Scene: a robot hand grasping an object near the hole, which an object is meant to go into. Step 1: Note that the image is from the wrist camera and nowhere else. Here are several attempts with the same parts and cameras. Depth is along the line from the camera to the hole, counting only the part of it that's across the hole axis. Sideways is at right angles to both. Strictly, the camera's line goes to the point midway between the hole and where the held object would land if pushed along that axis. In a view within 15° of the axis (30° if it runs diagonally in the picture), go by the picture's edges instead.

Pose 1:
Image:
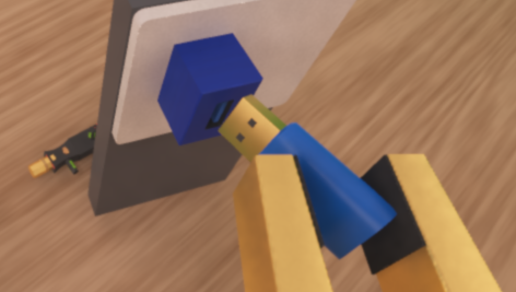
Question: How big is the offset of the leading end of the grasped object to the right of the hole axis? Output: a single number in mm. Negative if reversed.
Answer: +3.6

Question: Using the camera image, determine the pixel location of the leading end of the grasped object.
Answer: [234, 112]

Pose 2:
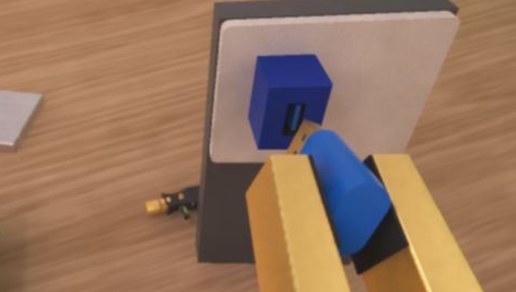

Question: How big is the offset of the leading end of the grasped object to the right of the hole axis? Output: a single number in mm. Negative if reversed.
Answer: -0.2

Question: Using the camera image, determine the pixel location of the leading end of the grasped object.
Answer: [301, 140]

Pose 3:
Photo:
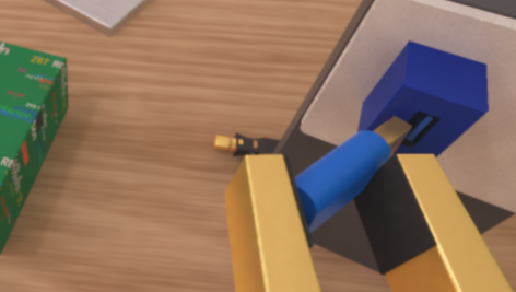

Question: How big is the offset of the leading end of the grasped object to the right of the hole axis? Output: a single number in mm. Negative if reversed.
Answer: -4.3

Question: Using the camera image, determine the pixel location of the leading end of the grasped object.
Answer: [393, 136]
